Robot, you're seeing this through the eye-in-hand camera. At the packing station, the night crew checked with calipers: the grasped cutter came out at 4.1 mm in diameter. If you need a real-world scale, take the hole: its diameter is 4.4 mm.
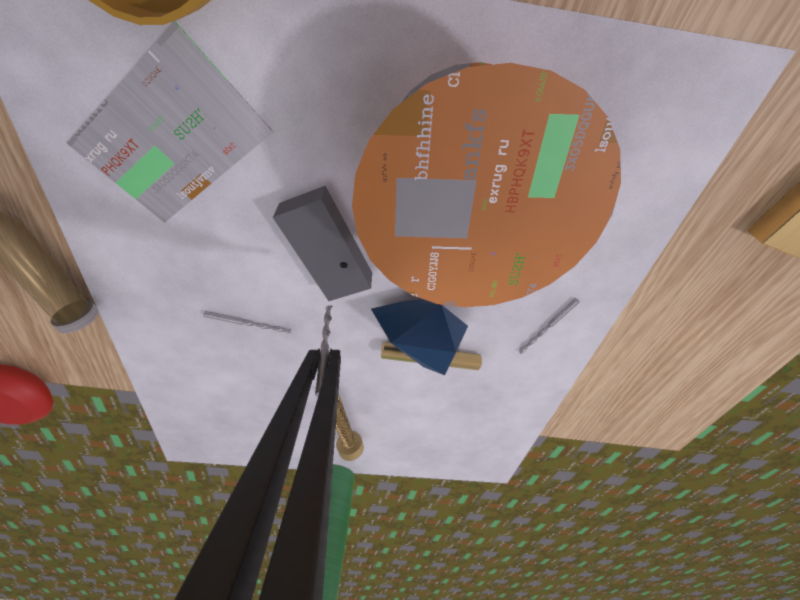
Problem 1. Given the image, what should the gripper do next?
Swing the grasped cutter's tail end 3° left and 4° away from the camera, pivoting on its leading end. Move the grasped cutter 3.6 mm right and 6.4 mm toward the camera. Then push it straight in.
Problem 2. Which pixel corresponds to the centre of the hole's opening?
(343, 265)
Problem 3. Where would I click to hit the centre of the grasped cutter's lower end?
(329, 306)
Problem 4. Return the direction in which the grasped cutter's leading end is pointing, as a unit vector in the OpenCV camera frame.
[-0.07, -0.62, 0.78]
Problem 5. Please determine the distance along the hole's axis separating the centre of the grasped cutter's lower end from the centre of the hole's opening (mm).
28.6
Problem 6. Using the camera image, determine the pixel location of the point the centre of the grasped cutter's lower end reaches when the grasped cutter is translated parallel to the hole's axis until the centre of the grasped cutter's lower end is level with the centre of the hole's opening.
(335, 272)
